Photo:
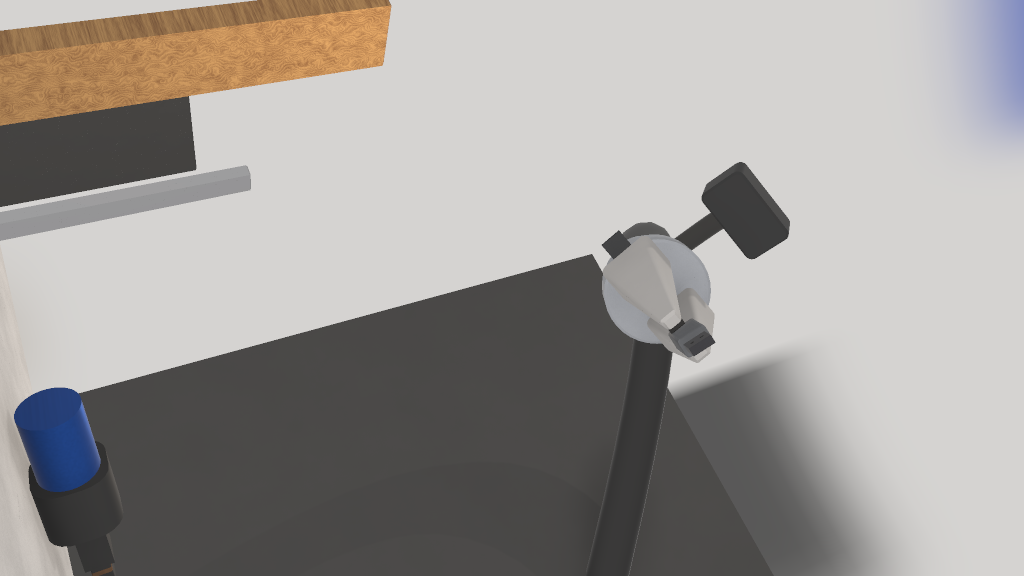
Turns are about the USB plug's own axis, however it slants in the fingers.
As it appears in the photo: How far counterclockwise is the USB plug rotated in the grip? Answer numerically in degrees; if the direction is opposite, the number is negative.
-8

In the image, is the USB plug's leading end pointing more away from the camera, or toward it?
Toward

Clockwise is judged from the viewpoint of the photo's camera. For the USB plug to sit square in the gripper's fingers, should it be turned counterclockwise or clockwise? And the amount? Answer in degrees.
8 degrees counterclockwise
